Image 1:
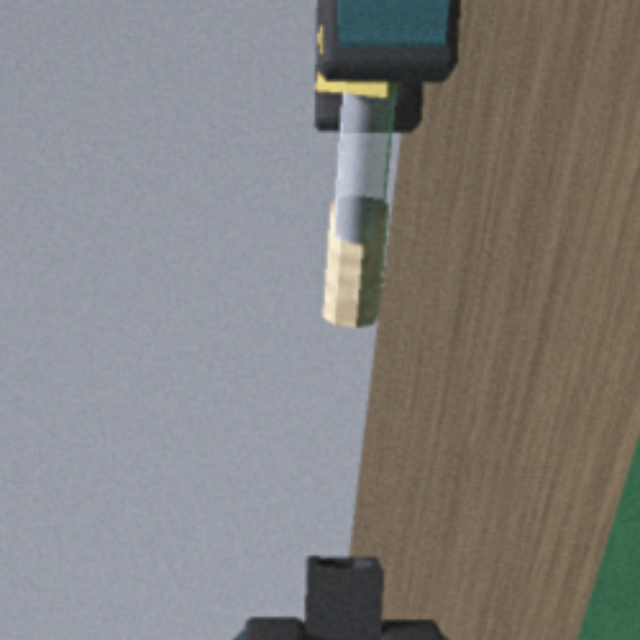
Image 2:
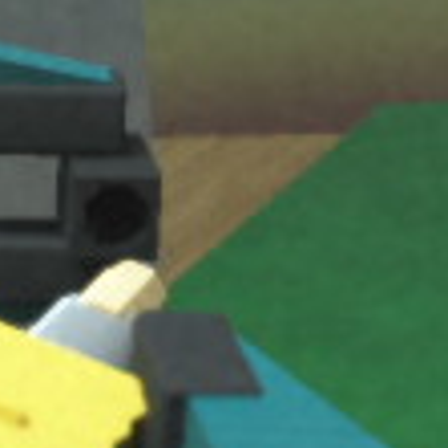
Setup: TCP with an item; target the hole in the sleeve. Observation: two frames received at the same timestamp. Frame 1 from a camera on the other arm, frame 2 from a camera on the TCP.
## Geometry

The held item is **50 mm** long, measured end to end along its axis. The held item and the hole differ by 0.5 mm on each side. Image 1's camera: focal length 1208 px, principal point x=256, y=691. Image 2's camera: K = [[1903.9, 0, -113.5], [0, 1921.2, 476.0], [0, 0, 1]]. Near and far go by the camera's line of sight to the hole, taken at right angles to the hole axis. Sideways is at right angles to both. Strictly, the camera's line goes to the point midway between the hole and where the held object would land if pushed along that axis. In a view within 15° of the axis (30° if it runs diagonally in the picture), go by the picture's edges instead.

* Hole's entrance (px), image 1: x=344, y=562
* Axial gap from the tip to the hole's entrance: 30.8 mm
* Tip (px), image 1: x=351, y=318
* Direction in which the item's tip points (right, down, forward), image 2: [0.38, -0.37, 0.85]
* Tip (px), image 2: x=133, y=294
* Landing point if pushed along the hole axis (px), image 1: x=343, y=564
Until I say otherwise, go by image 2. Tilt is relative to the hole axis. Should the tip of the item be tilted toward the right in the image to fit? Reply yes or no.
no
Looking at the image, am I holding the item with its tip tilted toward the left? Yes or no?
No
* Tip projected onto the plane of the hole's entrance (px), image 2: x=103, y=216
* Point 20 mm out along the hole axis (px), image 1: x=349, y=407
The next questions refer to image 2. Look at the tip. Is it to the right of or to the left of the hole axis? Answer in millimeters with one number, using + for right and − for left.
-1.3
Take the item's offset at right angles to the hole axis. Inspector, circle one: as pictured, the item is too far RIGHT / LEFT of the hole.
Left
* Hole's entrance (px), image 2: x=116, y=218
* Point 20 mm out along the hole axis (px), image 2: x=136, y=266
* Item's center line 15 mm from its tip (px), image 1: x=361, y=191
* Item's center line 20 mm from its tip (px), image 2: x=72, y=360
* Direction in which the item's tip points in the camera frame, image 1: [-0.03, 0.78, 0.62]
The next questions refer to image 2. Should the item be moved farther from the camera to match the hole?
Yes
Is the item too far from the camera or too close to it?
Too close to the camera, by 0.7 mm.
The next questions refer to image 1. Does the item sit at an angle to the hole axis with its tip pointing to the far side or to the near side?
Far side
